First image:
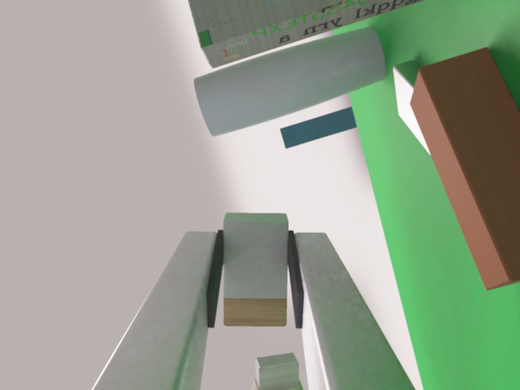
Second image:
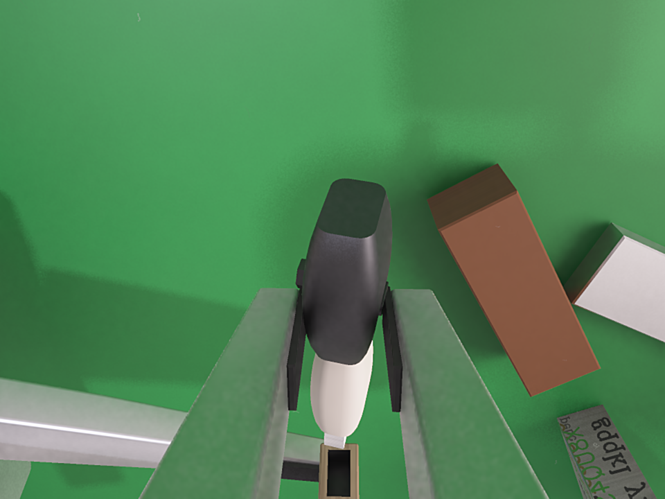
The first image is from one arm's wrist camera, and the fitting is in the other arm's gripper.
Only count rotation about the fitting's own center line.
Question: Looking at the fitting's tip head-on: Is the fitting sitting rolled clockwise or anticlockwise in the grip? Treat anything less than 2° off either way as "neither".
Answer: anticlockwise
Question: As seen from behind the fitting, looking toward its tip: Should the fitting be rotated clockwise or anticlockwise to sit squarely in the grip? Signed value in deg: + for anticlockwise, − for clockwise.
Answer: +12
